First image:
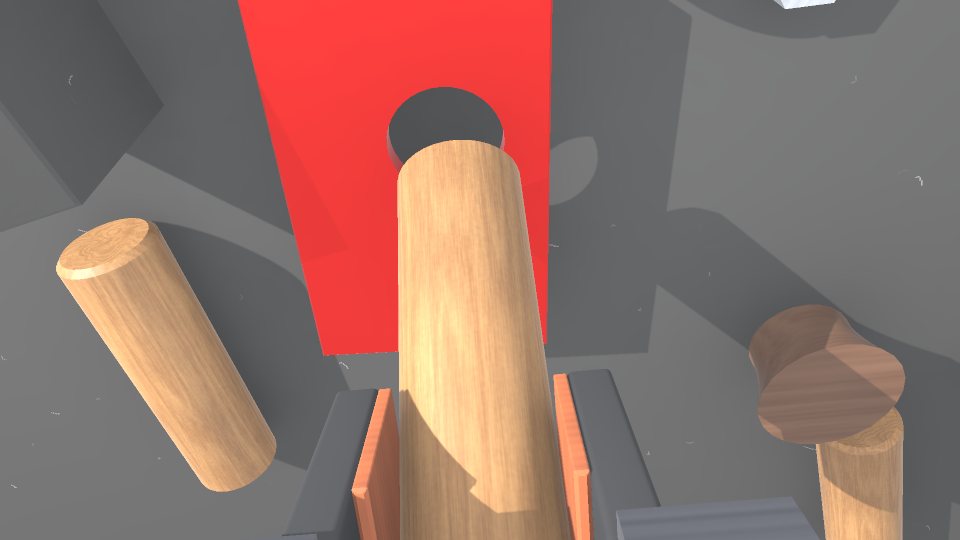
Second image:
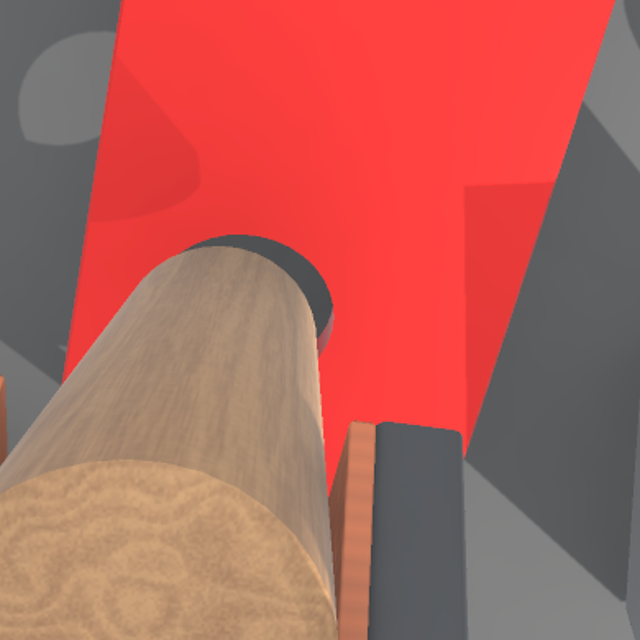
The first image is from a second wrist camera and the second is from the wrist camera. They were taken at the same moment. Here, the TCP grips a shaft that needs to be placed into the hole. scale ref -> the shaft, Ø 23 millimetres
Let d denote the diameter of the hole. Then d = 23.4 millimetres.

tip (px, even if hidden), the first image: (458, 177)
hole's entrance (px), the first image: (445, 143)
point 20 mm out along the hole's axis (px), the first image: (444, 194)
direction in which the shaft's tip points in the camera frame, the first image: [-0.07, -0.82, 0.57]
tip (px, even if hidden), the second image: (219, 339)
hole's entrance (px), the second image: (242, 315)
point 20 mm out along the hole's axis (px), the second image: (227, 407)
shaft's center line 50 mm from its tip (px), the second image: (175, 487)
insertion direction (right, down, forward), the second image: [-0.09, -0.42, 0.90]
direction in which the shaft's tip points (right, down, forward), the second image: [-0.14, -0.10, 0.98]
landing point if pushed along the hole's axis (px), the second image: (227, 296)
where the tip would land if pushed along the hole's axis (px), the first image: (458, 153)
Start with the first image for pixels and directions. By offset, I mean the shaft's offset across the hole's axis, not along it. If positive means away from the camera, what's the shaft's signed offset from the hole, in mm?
+2.1 mm
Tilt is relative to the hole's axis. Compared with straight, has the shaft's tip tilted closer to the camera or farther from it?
Closer to the camera.
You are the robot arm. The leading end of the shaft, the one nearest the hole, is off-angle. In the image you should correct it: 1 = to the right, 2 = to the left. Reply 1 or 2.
1
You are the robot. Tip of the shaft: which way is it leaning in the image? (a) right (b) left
b
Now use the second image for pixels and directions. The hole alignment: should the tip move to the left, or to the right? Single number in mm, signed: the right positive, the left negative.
2.3
